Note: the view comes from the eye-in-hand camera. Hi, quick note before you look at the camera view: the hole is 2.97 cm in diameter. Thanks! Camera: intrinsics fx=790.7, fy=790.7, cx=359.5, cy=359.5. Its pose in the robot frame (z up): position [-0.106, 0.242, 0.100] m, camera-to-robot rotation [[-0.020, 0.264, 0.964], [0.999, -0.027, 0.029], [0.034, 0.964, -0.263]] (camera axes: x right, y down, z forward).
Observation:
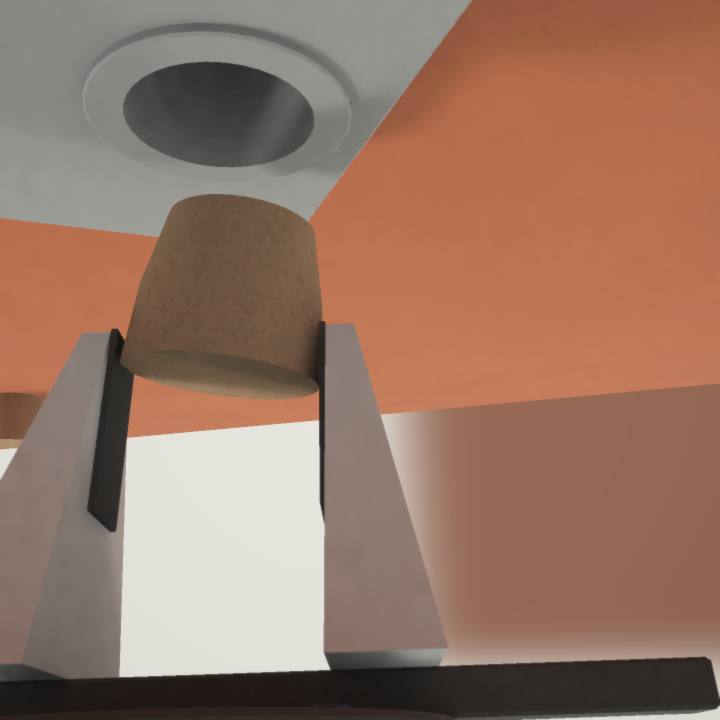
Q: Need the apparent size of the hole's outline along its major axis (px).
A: 191 px

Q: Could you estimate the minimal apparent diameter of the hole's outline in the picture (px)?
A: 104 px

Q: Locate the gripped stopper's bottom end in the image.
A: (243, 227)

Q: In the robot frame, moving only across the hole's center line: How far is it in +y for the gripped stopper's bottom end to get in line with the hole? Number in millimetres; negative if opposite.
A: -2.5

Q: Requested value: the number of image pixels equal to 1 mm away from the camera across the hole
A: 3.5

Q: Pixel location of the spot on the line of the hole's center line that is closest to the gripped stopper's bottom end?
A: (219, 202)

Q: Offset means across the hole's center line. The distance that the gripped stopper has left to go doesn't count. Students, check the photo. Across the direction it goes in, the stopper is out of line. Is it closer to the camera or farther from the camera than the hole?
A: Farther

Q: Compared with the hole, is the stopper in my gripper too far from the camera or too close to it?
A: It's too far from the camera.

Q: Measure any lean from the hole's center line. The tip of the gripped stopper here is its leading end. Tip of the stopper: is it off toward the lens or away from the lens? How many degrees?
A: Toward the lens, 2°

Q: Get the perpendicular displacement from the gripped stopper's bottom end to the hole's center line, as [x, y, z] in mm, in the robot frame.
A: [-8.9, -2.5, 0.0]

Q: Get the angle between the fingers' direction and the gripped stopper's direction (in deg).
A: 15°

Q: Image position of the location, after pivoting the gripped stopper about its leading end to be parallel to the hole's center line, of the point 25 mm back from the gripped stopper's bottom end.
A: (242, 374)

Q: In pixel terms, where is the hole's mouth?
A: (220, 120)

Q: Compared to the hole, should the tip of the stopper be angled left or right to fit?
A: Left.

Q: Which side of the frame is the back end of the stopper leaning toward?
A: Left

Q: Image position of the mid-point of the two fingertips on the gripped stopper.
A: (223, 340)

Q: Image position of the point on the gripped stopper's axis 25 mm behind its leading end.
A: (221, 374)

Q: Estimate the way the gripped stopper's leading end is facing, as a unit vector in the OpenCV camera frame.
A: [0.10, -0.96, 0.25]

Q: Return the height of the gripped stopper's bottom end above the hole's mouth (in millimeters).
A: 14.3 mm

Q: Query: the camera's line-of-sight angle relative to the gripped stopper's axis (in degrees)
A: 67°

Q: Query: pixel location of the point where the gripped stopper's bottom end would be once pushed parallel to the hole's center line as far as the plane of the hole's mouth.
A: (243, 149)

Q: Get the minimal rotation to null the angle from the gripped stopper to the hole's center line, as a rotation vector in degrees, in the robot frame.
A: [-8, -1, 0]

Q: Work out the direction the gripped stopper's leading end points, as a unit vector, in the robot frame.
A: [-0.02, 0.13, -0.99]
